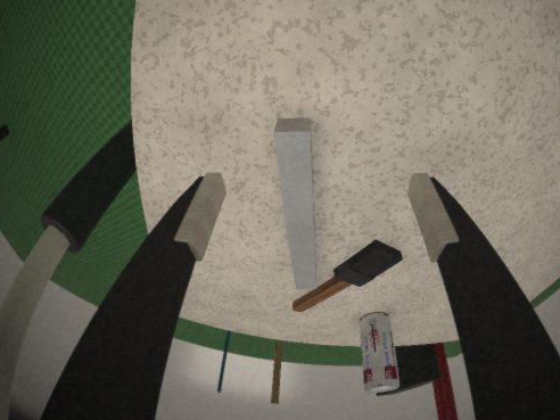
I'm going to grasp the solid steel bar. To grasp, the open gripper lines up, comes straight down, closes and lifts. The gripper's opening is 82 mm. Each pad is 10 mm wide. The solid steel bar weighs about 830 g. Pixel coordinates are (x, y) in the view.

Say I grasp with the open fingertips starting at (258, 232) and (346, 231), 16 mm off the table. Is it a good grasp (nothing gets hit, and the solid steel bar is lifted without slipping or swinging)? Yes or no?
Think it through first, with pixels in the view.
Way in: clear.
The fingers overlap it by 4 mm from their tips.
Width at the pads: 24 mm
Once gripped, the pads press on it head-on.
Weight: about 830 g
Center of mass: (301, 226), 2 mm horizontally from the middle of where it's gripped
The pads can hold that.
Answer: Yes
